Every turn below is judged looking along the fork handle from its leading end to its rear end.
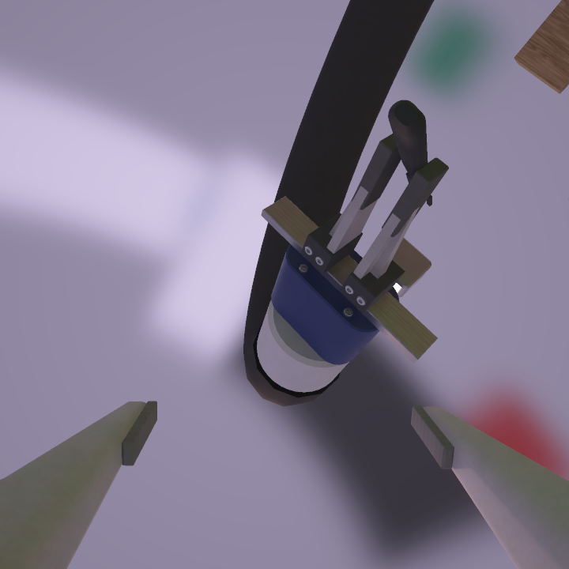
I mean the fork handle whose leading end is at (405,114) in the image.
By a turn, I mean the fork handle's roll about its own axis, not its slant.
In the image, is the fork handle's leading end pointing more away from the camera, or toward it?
Toward
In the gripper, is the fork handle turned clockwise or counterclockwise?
Clockwise
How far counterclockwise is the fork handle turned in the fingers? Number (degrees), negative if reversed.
-6
